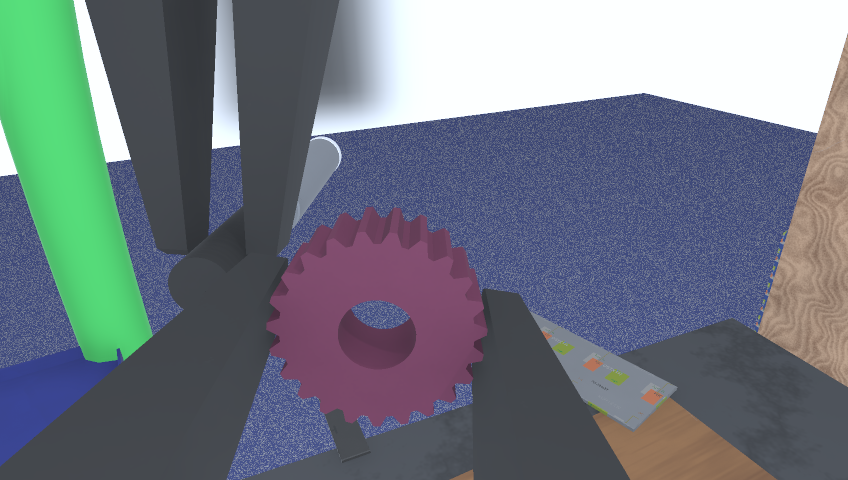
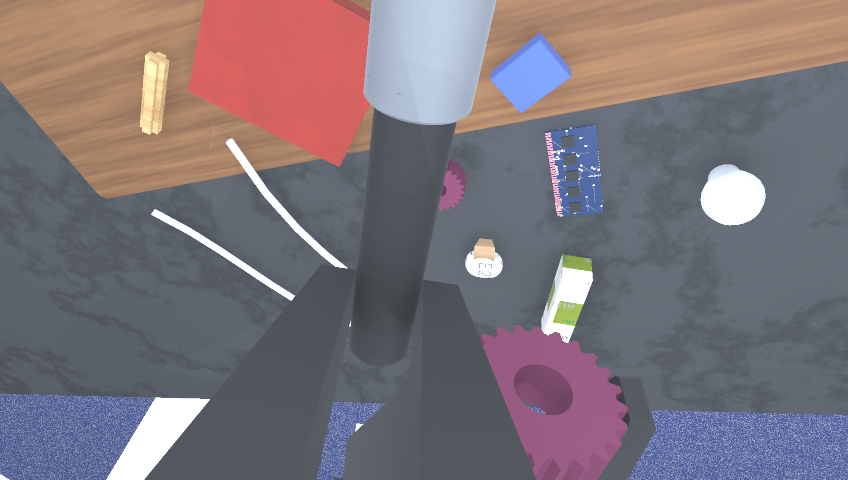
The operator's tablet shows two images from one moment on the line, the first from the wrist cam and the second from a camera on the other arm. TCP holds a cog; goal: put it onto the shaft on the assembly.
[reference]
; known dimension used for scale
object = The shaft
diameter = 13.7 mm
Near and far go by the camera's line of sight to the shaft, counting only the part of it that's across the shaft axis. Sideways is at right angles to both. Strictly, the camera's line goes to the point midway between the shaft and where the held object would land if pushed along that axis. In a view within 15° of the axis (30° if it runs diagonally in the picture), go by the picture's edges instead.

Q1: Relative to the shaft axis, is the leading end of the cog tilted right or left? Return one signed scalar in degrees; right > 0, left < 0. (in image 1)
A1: 0
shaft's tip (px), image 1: (200, 287)
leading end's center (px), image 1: (382, 298)
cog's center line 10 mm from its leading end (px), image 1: (379, 322)
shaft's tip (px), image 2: (379, 341)
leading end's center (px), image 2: (543, 388)
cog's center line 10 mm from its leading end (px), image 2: (531, 413)
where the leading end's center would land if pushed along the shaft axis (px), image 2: (549, 375)
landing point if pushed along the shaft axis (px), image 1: (384, 288)

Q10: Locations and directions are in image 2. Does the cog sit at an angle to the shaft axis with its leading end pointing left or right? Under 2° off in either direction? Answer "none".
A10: none
